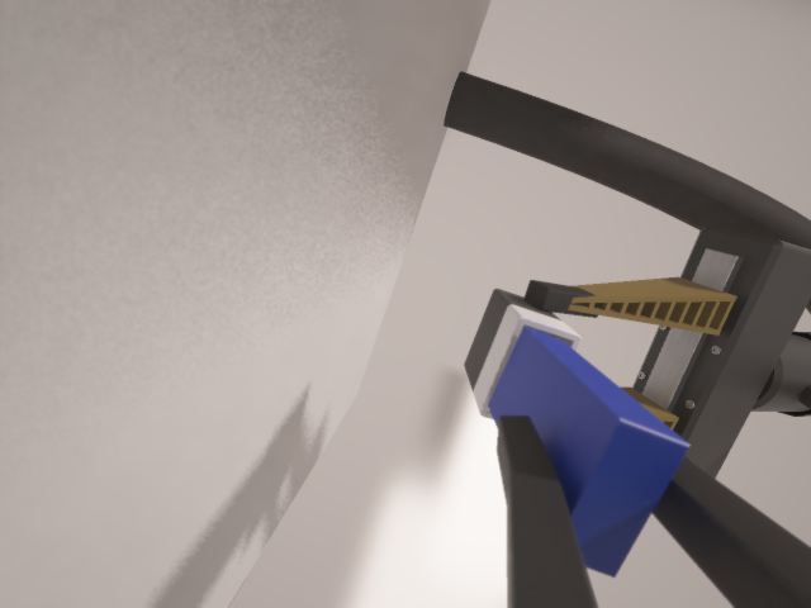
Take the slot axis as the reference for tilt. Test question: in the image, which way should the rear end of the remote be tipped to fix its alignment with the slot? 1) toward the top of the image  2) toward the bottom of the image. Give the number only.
2

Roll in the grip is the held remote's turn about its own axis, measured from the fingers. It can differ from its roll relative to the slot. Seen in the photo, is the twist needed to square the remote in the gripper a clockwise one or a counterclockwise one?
It's a counterclockwise twist.

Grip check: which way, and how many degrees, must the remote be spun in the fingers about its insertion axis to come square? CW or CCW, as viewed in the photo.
CCW 21°

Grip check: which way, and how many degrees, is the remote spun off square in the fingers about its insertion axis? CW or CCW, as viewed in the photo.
CW 21°

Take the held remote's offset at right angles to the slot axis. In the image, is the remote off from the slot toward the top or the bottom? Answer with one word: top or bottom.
top

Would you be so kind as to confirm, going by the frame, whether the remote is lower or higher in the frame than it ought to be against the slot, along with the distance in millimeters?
Higher, 2.9 mm

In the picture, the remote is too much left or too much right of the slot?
Too much left

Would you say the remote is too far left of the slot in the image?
Yes

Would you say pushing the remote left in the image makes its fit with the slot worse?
Yes

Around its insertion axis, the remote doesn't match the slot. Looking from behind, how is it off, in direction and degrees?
Clockwise by 3°
